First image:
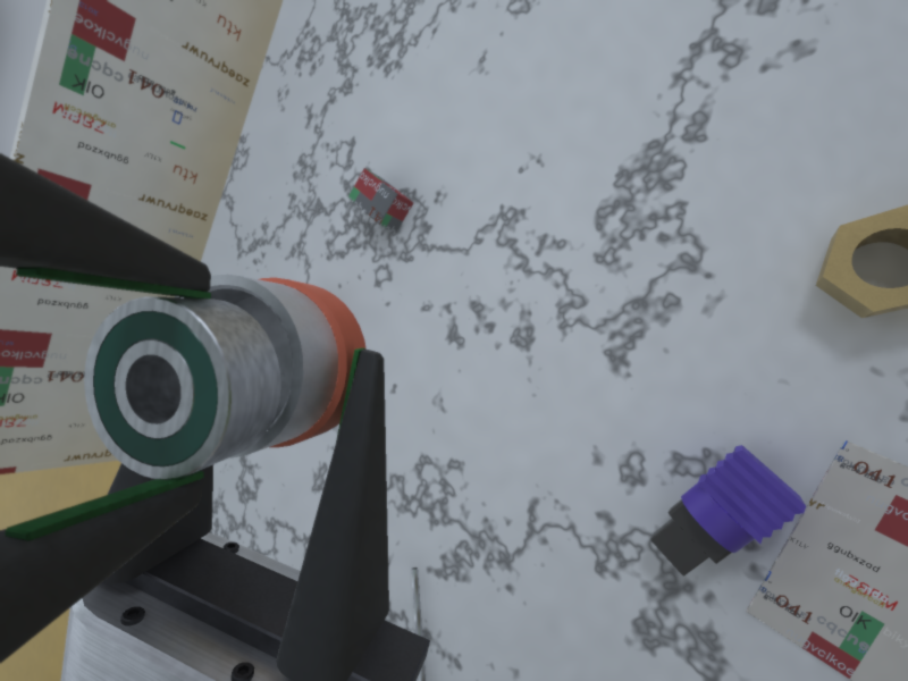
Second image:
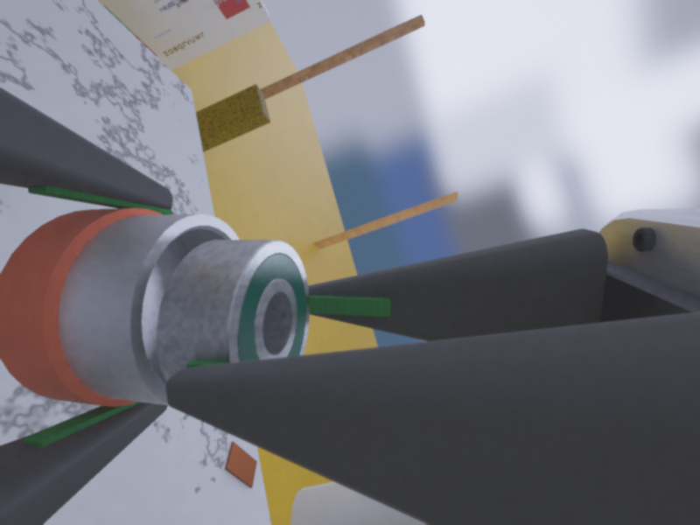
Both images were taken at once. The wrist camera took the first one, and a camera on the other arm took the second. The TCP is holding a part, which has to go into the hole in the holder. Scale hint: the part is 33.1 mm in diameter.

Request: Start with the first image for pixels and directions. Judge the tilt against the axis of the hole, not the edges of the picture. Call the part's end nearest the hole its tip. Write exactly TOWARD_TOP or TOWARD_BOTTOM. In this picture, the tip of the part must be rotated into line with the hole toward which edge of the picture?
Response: TOWARD_BOTTOM
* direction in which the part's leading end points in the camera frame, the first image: [0.25, -0.06, 0.97]
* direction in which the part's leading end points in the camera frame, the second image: [-0.96, -0.02, 0.26]
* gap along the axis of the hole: 4.4 mm
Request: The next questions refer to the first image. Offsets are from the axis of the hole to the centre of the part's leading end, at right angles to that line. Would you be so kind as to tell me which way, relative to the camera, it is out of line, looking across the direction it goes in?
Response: Toward the camera
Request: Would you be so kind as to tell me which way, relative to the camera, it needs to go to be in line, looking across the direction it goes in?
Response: Away from the camera
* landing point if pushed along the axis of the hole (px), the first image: [227, 377]
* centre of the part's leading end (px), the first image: [212, 378]
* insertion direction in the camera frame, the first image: [0.25, 0.00, 0.97]
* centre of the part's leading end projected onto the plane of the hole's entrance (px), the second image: [202, 317]
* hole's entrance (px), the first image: [222, 366]
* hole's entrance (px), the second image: [208, 307]
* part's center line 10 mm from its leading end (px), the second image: [263, 321]
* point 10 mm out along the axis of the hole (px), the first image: [183, 369]
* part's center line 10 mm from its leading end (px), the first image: [169, 386]
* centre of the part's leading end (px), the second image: [220, 318]
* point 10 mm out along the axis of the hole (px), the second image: [249, 309]
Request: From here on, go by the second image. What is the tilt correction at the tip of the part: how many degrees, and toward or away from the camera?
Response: 3° toward the camera
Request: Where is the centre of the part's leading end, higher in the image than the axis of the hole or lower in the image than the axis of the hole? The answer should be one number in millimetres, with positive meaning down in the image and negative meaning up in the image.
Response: 2.2
